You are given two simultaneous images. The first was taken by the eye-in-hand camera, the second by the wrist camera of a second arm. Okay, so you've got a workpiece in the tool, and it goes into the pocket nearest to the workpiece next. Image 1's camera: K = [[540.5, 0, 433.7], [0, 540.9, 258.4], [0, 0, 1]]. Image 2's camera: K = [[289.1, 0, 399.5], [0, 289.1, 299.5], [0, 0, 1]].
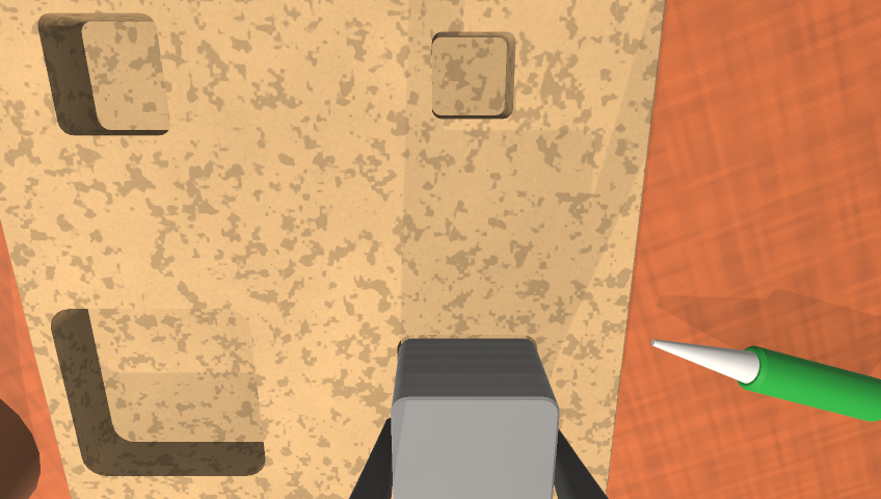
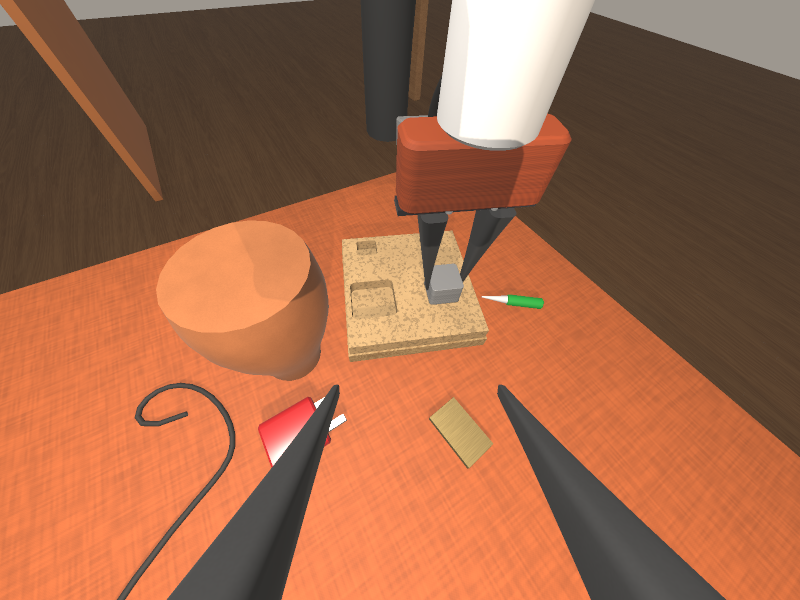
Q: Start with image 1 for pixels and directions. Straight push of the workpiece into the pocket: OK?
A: Yes. It's lined up and straight, so slide it straight in.
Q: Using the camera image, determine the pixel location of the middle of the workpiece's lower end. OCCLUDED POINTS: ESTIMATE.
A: (466, 397)
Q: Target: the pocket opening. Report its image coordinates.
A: (466, 396)
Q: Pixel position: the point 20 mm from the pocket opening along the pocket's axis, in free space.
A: (472, 449)
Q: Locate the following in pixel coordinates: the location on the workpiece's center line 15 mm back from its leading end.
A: (470, 436)
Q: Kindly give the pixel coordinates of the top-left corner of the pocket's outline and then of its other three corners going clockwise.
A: (396, 334), (538, 334), (530, 454), (399, 454)
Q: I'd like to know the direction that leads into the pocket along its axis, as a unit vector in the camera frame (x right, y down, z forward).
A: [0.00, -0.31, 0.95]
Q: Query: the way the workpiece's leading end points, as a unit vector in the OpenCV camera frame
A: [0.00, -0.31, 0.95]
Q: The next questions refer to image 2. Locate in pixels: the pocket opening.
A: (440, 291)
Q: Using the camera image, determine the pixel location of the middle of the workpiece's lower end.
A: (441, 291)
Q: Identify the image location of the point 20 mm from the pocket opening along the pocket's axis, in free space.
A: (444, 279)
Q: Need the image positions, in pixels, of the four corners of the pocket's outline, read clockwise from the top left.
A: (423, 280), (451, 277), (459, 302), (429, 305)
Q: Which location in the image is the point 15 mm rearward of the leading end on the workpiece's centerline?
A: (443, 282)
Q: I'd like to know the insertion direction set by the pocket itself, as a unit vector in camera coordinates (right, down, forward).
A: [-0.04, 0.56, 0.83]
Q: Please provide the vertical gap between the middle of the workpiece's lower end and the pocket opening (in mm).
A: 0.2
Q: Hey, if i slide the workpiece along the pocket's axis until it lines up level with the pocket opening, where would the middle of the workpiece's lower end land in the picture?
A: (441, 291)
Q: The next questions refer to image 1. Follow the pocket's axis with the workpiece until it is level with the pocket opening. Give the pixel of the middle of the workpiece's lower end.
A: (466, 397)
